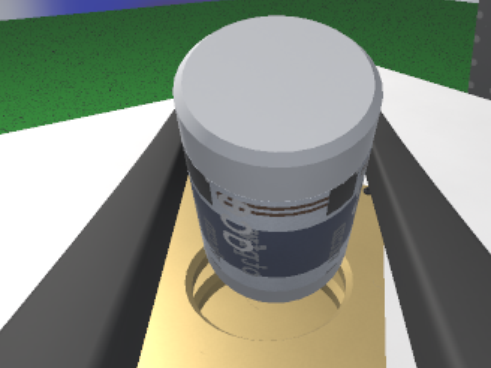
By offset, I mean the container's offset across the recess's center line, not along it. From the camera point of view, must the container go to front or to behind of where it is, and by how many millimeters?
To front, 6 mm
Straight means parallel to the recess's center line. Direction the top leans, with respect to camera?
Toward the camera.
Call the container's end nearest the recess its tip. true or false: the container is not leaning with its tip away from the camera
false
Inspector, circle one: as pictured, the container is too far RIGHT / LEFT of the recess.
Right
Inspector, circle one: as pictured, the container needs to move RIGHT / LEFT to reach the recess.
Left
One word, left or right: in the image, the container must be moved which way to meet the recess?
left
